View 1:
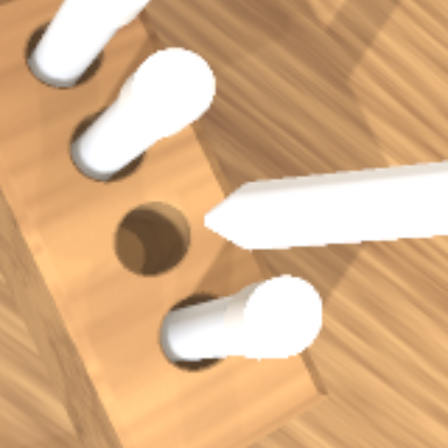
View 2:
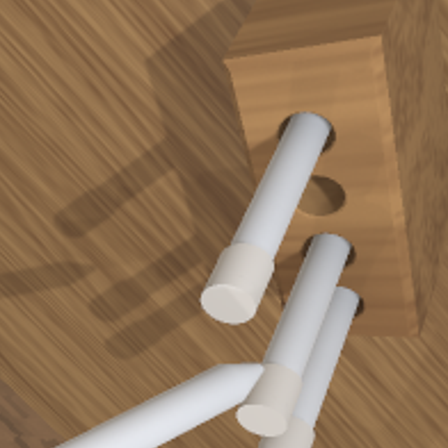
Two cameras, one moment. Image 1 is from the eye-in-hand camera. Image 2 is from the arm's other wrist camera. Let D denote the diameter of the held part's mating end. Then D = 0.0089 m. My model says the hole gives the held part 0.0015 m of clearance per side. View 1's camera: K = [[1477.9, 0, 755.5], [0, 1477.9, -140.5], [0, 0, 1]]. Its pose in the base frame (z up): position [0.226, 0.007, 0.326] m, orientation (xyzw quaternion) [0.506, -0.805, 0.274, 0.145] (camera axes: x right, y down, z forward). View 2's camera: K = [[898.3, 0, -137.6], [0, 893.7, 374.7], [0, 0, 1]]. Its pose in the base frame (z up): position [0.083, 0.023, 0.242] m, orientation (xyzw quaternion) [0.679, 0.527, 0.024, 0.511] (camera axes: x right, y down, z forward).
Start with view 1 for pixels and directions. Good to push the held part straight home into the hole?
No. Swing the held part's back end 31° to the left, pivoting on its leading end. Move the held part 2 mm to the right and 3 mm toward the top of the picture. Then slide it straight in.
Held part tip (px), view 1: [210, 219]
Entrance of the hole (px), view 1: [154, 237]
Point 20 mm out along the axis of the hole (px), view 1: [177, 226]
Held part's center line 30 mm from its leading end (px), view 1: [380, 204]
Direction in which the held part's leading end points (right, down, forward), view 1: [-0.88, 0.17, 0.44]
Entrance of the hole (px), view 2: [316, 197]
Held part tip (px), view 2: [259, 367]
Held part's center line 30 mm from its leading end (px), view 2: [143, 428]
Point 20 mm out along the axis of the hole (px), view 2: [293, 251]
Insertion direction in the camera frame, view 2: [0.50, -0.72, 0.48]
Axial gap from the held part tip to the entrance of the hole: 58 mm
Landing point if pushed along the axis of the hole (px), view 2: [332, 192]
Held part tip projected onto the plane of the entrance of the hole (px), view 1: [136, 253]

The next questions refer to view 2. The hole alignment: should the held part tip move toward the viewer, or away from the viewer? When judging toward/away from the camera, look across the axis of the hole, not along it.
Away

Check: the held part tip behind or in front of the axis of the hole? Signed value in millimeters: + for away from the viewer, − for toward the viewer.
-2
